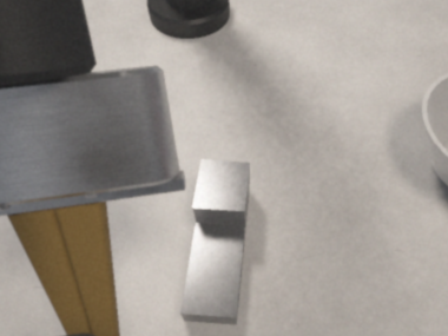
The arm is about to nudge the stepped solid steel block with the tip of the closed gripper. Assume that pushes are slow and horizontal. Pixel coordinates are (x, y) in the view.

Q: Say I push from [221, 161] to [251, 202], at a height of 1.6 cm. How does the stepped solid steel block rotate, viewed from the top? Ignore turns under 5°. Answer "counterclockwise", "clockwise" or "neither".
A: clockwise
